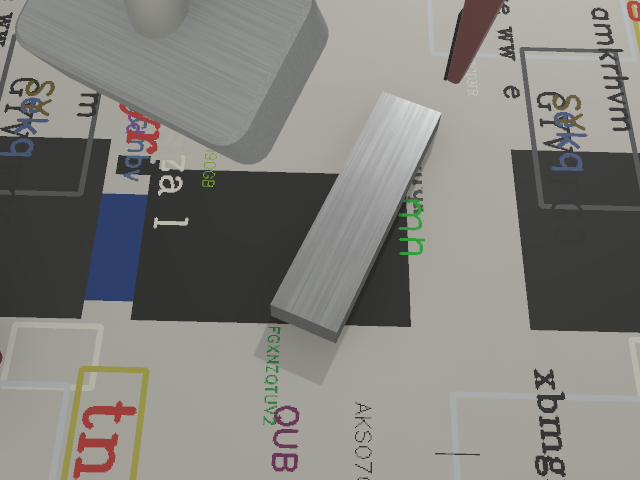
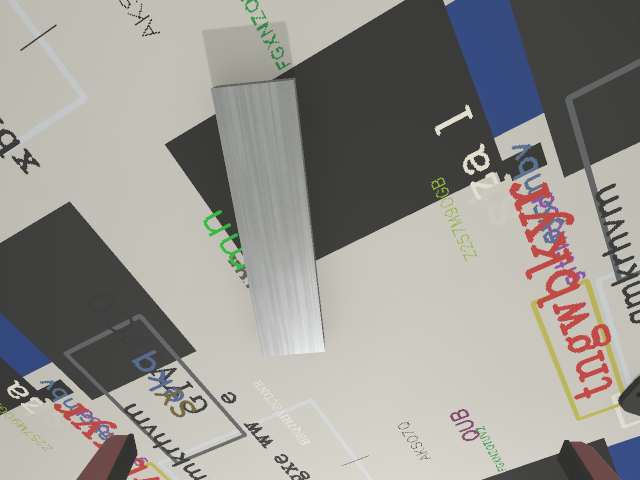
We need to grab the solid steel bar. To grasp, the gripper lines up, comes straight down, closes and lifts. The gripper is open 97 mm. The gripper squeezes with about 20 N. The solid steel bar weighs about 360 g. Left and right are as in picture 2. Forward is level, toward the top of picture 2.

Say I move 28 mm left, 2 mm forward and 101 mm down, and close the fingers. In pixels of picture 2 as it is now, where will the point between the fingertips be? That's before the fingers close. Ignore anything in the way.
(270, 247)

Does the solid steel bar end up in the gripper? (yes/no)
yes
